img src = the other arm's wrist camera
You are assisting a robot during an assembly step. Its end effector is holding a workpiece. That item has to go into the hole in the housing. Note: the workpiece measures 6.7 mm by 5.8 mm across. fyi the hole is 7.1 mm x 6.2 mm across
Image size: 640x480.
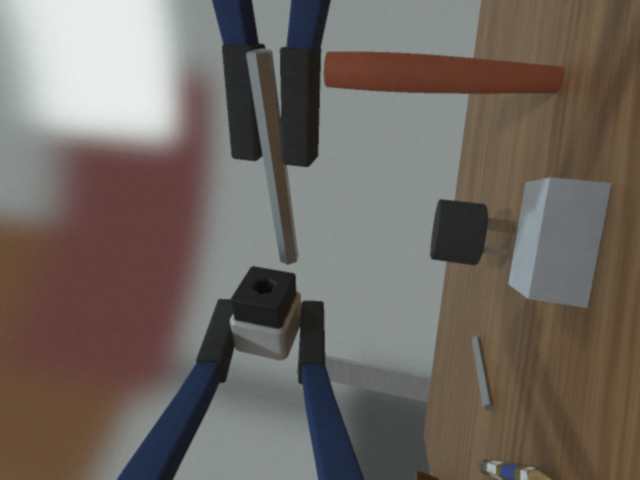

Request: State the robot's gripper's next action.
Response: Tilt the workpiece's rear end 4° right, pivoting on its tip. Twist it 7° clockwise, as seen from its rear end. Shift the workpiece 9.0 mm left and 8.5 mm to the near side. Then guide it straight in.
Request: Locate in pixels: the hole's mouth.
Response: (264, 285)
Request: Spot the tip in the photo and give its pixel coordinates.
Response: (289, 259)
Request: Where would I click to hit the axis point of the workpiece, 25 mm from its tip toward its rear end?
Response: (280, 194)
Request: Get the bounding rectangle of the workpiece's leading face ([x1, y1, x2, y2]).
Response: [281, 254, 297, 264]
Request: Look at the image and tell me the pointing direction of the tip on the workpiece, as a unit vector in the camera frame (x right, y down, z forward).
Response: [0.07, 0.82, 0.57]
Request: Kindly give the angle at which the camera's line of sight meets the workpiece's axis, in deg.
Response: 53°
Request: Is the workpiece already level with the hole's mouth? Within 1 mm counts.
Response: no
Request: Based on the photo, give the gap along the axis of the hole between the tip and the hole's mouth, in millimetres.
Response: 3.1 mm
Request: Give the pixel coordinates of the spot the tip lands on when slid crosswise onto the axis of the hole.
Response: (263, 278)
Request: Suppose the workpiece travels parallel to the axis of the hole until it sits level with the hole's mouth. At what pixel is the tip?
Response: (289, 266)
